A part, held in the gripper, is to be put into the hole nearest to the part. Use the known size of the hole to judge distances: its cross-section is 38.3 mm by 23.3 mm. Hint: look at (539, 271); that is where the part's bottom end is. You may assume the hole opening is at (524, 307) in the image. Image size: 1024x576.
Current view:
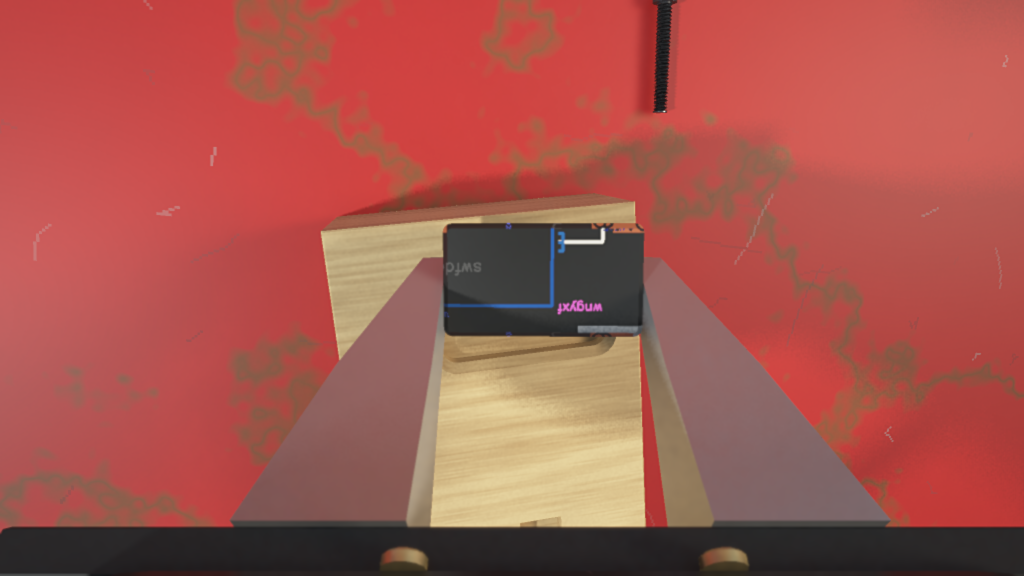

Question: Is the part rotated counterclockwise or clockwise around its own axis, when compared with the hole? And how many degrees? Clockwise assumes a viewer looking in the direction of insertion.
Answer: Clockwise, 5°

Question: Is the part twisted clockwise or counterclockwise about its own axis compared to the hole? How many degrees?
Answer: Clockwise, 5°

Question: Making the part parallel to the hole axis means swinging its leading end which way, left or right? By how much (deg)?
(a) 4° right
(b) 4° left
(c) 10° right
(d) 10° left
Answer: d

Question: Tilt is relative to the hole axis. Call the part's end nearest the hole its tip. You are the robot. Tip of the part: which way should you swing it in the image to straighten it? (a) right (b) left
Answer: b

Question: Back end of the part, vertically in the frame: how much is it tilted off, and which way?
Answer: 6°, up

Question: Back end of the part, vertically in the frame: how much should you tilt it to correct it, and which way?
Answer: 6°, down

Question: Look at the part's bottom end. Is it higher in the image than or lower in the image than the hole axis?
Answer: Higher
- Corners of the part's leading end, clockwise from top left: (459, 227), (620, 227), (619, 314), (460, 314)
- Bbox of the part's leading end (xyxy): [459, 227, 620, 314]
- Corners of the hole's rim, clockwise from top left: (433, 265), (604, 247), (608, 346), (444, 367)
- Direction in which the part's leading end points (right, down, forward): [0.02, -0.11, 0.99]
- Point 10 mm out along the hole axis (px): (533, 318)
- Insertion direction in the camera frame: [-0.16, -0.21, 0.97]

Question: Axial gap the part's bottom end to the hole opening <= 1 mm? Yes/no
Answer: No
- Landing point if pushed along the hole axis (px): (531, 263)
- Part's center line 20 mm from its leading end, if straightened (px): (562, 291)
